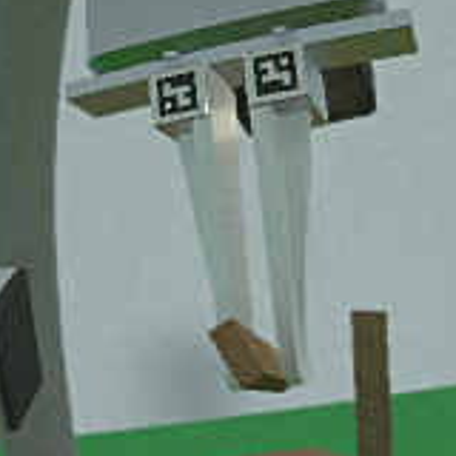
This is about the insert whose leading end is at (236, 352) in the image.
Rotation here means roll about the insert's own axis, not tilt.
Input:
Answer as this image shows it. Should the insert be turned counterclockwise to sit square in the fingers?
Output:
No
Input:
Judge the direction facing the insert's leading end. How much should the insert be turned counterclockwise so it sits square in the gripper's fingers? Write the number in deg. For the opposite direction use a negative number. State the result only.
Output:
-27
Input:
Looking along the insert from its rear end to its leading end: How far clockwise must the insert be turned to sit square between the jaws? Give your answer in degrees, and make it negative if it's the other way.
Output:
-27
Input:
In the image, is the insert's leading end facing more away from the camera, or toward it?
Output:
Toward
